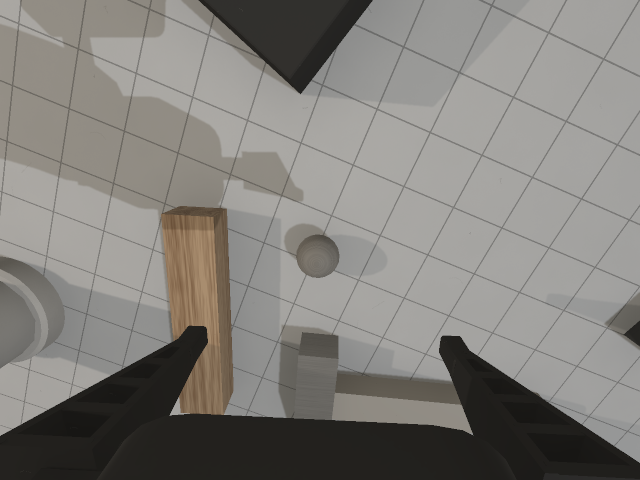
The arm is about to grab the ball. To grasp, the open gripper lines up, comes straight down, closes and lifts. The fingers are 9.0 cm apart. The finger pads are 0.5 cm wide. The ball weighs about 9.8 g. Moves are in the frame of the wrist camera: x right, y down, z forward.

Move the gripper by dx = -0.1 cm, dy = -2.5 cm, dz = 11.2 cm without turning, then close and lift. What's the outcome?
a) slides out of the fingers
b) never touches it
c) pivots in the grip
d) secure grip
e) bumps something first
d

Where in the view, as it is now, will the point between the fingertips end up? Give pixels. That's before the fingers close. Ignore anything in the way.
(319, 258)

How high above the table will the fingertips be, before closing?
1.4 cm
